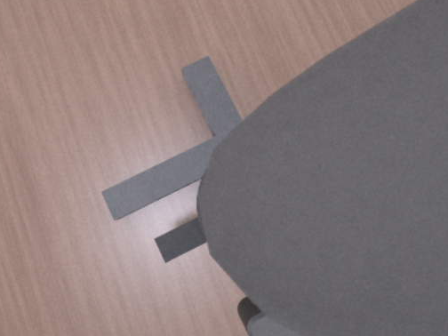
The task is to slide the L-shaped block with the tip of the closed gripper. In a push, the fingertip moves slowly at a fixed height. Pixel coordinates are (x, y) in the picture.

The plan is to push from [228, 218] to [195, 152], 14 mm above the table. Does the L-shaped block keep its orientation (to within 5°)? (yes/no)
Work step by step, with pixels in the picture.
In the picture, it goes mostly up.
The center of mass is at [191, 146].
The push's line passes through the center of mass.
Pushing up, through the center of mass, slides it with almost no turn.
Answer: yes
